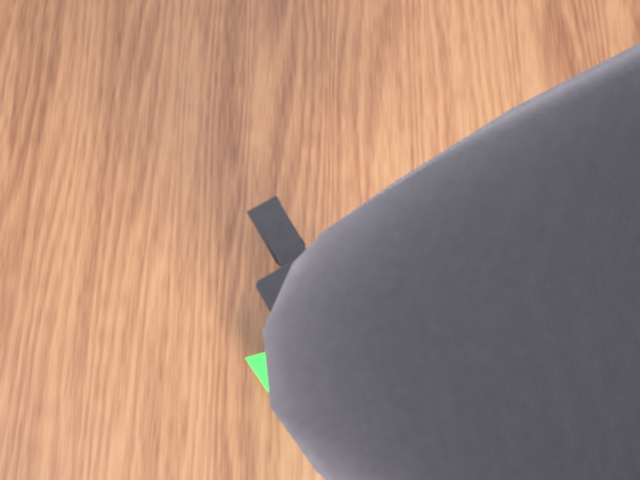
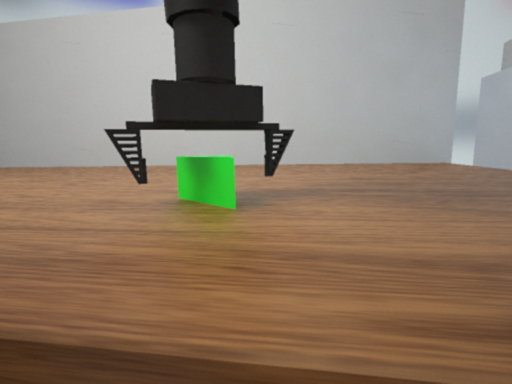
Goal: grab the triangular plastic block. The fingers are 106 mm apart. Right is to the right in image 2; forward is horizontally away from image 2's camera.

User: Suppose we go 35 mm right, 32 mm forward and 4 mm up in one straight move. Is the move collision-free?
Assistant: No
